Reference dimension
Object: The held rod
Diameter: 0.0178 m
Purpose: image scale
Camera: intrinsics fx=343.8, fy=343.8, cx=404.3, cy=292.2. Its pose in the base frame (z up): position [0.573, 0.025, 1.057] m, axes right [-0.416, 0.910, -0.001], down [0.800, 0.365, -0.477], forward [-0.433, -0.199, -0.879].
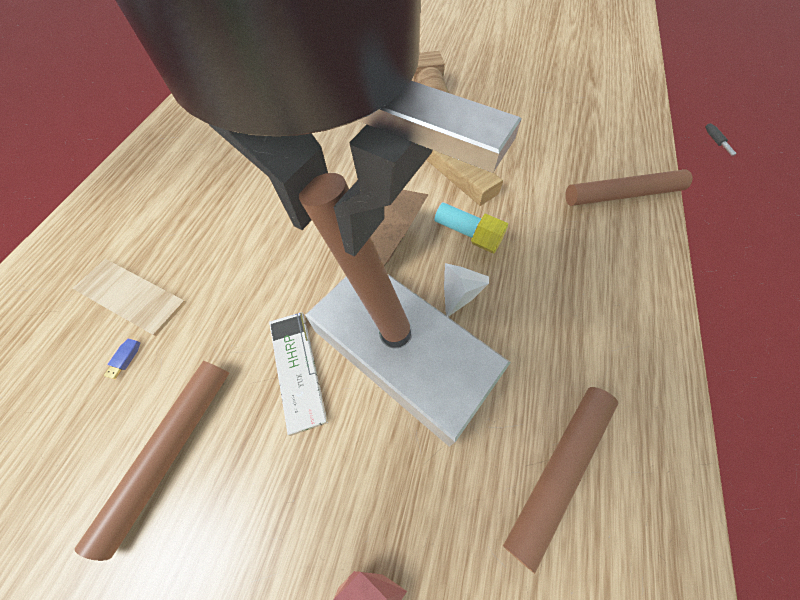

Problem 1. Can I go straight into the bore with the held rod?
No. Swing the held rod's rear end 13° right and 8° to the near side, pivoting on its lower end. Then guide it straight in.

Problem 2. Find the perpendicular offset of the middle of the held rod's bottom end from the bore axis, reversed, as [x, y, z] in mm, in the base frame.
[0.1, 0.0, 0.0]

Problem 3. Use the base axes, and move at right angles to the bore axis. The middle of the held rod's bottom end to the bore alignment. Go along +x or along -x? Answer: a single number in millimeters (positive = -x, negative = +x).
0

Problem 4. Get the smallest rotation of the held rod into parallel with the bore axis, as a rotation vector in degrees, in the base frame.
[-15, 1, 0]

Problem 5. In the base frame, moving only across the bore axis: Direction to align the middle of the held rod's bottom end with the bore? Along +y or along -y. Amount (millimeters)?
0 mm
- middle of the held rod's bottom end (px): (395, 328)
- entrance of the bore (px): (395, 332)
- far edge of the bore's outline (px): (395, 318)
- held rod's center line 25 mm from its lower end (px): (383, 306)
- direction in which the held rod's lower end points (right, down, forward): [0.23, 0.56, 0.79]
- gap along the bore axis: 6 mm
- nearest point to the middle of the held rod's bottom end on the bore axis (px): (395, 328)
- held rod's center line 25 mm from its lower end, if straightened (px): (394, 310)
